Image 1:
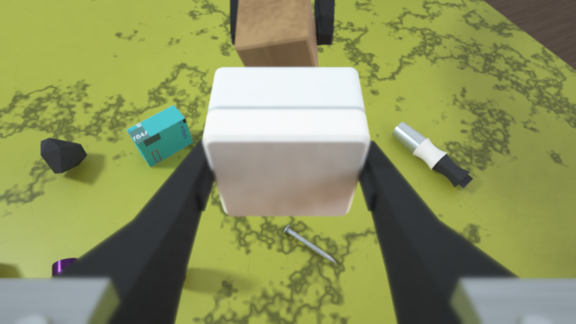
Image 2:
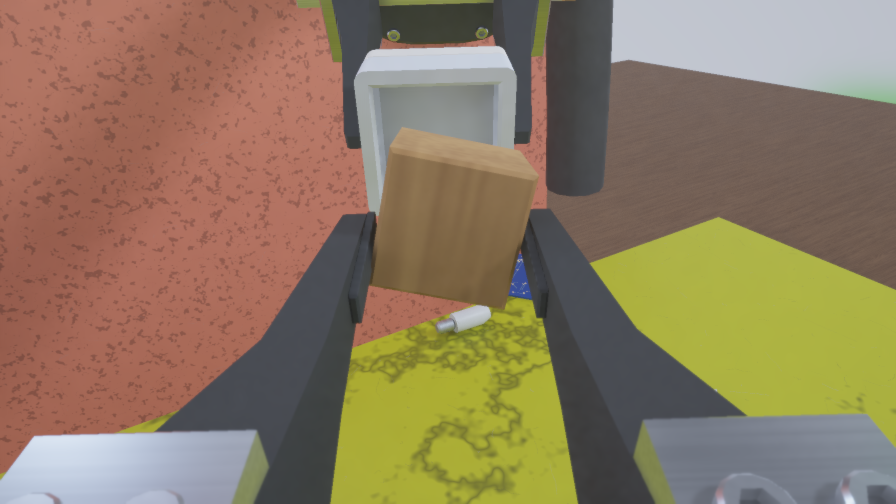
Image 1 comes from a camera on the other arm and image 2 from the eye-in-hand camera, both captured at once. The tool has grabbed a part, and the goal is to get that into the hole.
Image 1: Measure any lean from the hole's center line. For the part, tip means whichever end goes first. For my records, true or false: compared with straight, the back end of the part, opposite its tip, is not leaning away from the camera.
True

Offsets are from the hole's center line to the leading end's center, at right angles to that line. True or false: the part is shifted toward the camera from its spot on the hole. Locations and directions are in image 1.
False

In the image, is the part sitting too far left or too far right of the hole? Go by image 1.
Left

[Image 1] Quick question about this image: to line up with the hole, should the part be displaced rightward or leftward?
It should be displaced rightward.

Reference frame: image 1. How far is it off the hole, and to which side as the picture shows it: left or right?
2.5 mm to the left
